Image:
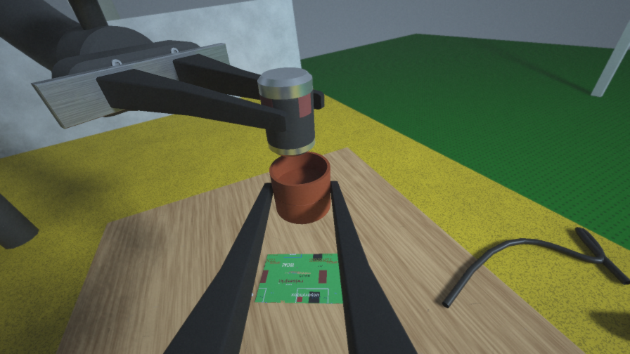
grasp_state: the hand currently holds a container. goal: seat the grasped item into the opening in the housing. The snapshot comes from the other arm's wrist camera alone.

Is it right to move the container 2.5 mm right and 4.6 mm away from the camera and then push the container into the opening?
No. That move goes the wrong way. Move the container 2.5 mm right and 4.6 mm towards the camera. Then slide it straight in.
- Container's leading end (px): x=292, y=146
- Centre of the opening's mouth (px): x=299, y=167
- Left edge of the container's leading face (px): x=273, y=148
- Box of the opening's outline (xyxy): [272, 152, 327, 184]
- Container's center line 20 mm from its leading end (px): x=287, y=105
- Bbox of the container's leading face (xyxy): [273, 137, 310, 156]
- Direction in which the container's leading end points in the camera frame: [0.04, 0.80, 0.60]
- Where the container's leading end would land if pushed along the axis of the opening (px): x=293, y=162
